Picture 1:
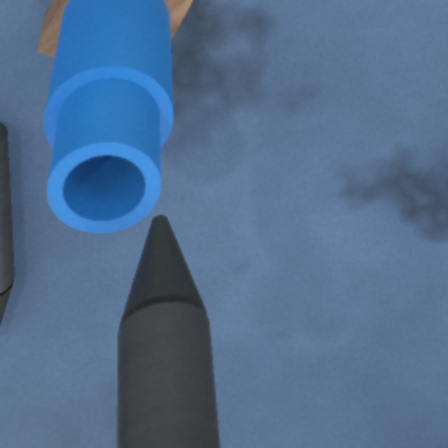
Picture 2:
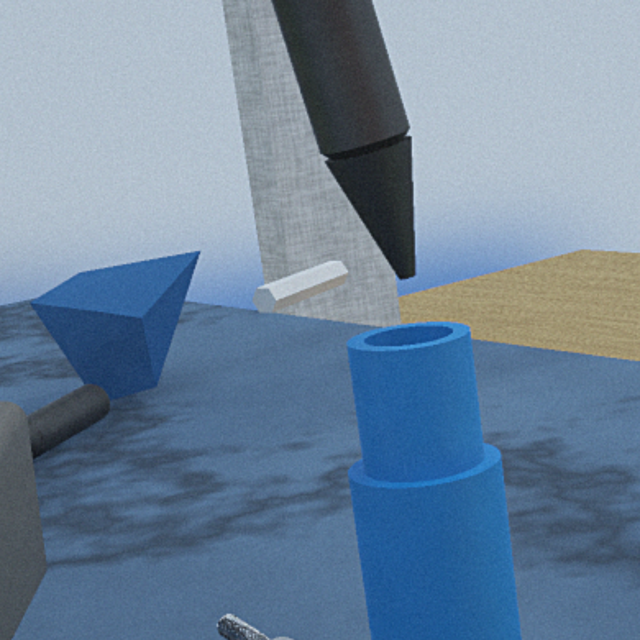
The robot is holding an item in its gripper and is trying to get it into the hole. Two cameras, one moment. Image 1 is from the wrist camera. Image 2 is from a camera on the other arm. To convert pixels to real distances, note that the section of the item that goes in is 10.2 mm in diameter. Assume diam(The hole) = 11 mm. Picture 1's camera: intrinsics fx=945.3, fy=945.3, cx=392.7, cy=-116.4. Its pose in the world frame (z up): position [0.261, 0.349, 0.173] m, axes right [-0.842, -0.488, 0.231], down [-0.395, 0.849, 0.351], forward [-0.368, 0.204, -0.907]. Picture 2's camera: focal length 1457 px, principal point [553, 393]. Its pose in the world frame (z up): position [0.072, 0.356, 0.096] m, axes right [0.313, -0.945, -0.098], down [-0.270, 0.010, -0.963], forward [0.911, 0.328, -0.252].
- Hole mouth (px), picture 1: [104, 188]
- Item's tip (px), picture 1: [159, 220]
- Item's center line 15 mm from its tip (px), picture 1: [163, 321]
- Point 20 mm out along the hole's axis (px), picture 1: [96, 296]
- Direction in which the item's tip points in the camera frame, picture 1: [-0.24, -0.51, 0.83]
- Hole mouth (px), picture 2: [408, 335]
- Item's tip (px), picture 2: [407, 277]
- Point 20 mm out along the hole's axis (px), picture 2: [387, 171]
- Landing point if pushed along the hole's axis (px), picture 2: [416, 347]
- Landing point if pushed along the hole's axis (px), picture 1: [159, 179]

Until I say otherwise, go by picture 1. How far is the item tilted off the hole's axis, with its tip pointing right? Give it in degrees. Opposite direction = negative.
-1.7

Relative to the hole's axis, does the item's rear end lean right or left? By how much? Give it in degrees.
1.7° right

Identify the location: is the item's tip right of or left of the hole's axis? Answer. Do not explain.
Right

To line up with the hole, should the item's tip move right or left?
Left

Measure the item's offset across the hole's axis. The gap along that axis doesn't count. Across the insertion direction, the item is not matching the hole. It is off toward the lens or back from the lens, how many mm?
Toward the lens, 1.0 mm.

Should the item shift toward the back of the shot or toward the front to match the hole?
Toward the back

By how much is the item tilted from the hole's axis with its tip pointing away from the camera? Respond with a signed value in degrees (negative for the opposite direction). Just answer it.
-9.9

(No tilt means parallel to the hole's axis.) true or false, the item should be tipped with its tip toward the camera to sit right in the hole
false
